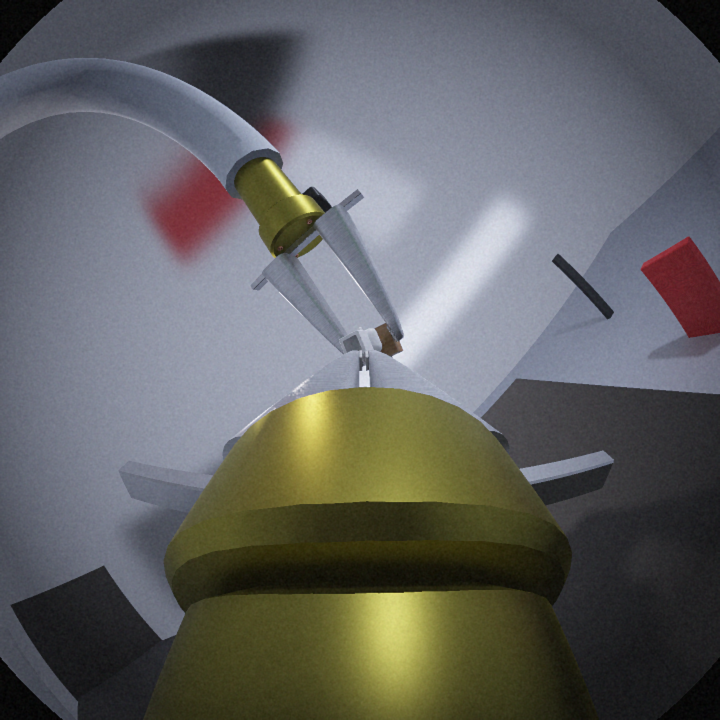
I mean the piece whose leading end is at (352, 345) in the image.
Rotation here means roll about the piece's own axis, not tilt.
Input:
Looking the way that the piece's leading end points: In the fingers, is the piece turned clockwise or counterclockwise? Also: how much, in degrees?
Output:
counterclockwise, 11°

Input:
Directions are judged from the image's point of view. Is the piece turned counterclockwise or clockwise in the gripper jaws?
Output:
clockwise

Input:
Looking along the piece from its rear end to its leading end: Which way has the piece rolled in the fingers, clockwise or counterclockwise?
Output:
counterclockwise

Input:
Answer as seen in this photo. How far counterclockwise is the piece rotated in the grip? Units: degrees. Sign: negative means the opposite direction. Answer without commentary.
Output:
-11
